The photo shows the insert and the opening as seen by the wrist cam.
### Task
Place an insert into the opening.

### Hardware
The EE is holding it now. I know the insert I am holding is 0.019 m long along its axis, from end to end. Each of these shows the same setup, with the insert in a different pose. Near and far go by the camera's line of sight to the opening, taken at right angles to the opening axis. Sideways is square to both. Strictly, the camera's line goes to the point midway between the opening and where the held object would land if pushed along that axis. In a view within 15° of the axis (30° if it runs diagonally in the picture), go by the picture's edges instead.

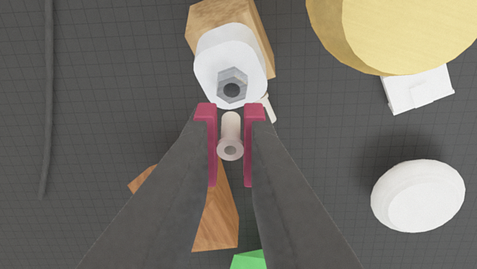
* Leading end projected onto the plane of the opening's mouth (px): (231, 86)
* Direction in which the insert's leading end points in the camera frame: [0.00, -0.63, 0.78]
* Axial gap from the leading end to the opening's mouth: 23.9 mm

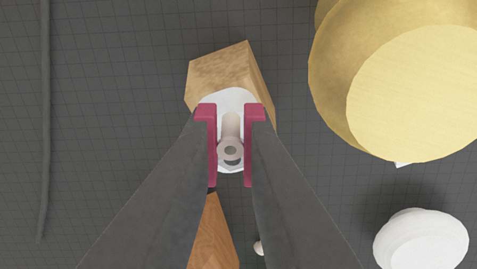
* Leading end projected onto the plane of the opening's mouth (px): (231, 116)
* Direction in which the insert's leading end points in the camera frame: [0.00, -0.63, 0.78]
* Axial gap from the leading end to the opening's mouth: 1.9 mm

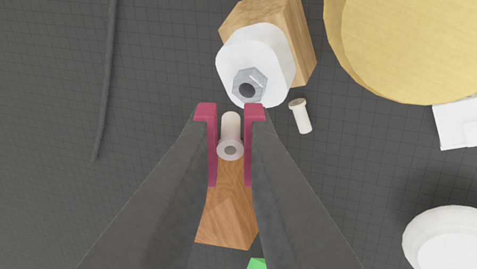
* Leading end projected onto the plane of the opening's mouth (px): (247, 90)
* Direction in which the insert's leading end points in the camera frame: [0.00, -0.63, 0.78]
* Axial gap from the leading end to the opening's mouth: 21.8 mm

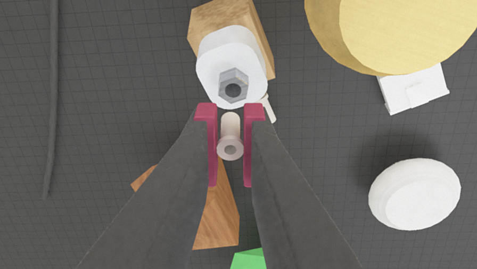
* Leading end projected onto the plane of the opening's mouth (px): (231, 81)
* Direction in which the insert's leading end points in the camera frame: [-0.01, -0.60, 0.80]
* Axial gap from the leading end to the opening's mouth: 28.7 mm

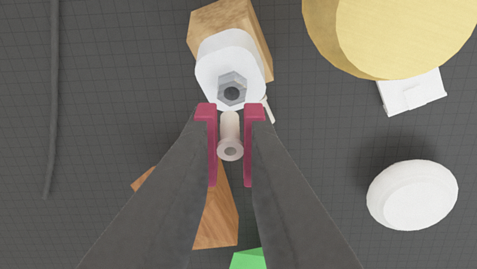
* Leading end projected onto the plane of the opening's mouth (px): (230, 78)
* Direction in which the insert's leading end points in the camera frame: [-0.03, -0.68, 0.74]
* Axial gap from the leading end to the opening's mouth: 29.4 mm

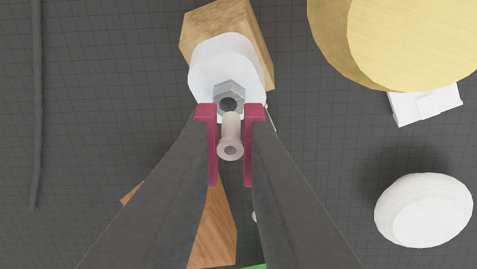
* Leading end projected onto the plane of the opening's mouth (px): (231, 103)
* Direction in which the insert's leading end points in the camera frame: [0.01, -0.63, 0.78]
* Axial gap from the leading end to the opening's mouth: 11.0 mm

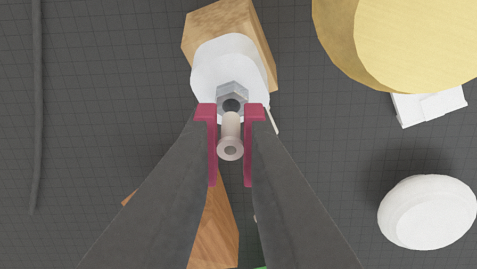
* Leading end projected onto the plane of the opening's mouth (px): (231, 106)
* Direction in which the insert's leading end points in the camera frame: [0.00, -0.63, 0.78]
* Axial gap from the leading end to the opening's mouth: 8.8 mm
